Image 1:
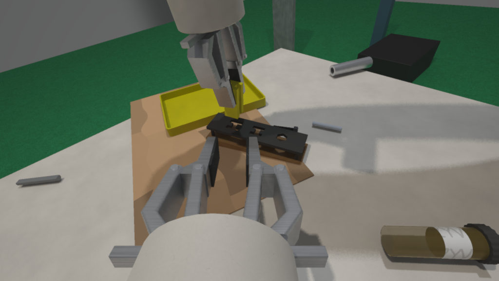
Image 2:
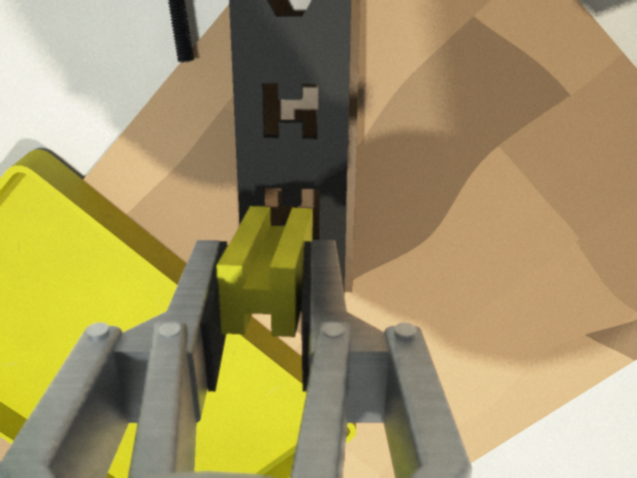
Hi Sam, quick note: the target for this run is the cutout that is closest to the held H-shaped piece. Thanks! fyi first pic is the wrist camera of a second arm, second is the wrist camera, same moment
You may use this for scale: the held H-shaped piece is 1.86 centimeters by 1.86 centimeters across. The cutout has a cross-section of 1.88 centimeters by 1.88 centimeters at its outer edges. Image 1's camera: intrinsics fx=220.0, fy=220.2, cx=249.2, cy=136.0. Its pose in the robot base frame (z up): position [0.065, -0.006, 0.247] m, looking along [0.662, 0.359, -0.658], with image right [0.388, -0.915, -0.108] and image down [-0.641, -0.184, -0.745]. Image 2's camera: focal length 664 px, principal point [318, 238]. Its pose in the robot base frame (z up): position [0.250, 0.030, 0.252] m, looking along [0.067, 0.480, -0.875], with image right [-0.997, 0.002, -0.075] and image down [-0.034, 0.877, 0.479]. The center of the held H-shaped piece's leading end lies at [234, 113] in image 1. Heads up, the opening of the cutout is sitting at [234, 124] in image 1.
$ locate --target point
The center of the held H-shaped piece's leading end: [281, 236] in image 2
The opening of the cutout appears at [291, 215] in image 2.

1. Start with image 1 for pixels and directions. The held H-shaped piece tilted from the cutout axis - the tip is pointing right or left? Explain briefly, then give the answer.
Tip at [234, 113]
30 mm back along its center line: [233, 94]
If it were straight, that would be at [232, 94]
The difference has a component of 0.8 px right
At about 0.79 px/mm, that's 0.8 / 0.79 = 1.0 mm
Its rear end leans asin(1.0 / 30) = 2° that way, so its tip points left
Answer: left
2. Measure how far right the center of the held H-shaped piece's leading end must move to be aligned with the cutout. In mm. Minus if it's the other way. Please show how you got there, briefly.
Tip at [234, 113], cutout at [234, 124]
Gap along the axis ≈ 20.3 mm
Pushed straight in, it lands at [235, 124]
Its miss has a component of 0.9 px right
Scale that way ≈ 0.71 px/mm
Offset = 0.9 / 0.71 = 1.3 mm
Answer: -1.3
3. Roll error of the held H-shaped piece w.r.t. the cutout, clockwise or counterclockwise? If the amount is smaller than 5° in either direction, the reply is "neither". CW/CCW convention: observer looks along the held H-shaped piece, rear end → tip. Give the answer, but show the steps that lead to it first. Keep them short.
Across its tip, its midline runs from [228, 111] to [240, 115]
Matched to the cutout, that would run from [228, 111] to [240, 115]
So it's rolled about 0°
Answer: neither
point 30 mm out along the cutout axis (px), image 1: [232, 107]
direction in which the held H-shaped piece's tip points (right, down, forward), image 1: [-0.01, 0.72, 0.69]
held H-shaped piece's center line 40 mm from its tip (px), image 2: [259, 294]
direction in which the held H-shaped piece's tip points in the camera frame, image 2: [0.09, -0.36, 0.93]
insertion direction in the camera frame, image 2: [0.07, -0.40, 0.91]
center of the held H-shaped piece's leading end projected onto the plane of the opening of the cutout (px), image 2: [289, 212]
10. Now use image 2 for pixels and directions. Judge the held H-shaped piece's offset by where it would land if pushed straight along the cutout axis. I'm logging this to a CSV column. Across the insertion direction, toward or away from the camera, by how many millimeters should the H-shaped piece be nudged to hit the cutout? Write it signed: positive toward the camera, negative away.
-0.9
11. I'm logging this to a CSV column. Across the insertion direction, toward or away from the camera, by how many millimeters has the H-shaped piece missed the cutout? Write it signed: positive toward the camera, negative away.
0.9
